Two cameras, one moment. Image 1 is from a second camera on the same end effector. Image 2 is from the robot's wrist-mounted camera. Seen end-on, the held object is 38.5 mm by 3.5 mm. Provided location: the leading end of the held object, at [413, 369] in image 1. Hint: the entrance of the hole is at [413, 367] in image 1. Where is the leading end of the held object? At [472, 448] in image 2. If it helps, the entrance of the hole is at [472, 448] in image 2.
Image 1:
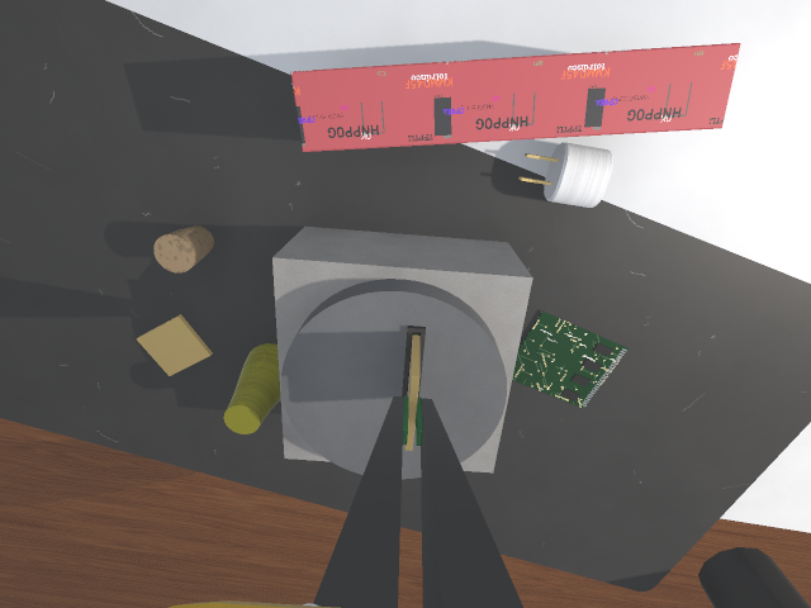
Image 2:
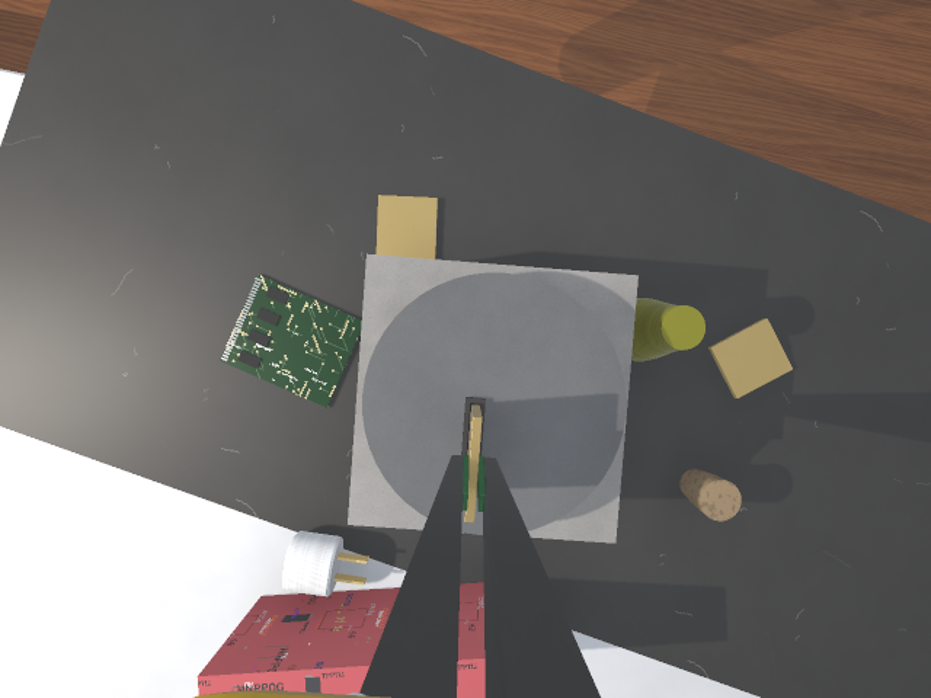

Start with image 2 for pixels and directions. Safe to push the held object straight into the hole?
Yes. It's lined up and straight, so slide it straight in.
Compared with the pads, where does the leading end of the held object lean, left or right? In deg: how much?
0.0 degrees
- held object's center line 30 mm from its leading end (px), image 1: [412, 407]
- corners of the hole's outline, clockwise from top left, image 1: [411, 332], [421, 332], [414, 400], [405, 400]
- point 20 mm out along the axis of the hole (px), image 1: [412, 391]
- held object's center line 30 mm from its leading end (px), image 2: [473, 466]
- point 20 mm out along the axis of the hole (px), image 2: [472, 459]
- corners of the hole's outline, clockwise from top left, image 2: [470, 402], [480, 403], [473, 493], [463, 492]
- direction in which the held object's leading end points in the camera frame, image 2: [-0.02, -0.02, 1.00]
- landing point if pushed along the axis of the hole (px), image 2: [472, 448]
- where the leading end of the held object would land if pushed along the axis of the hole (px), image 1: [413, 367]
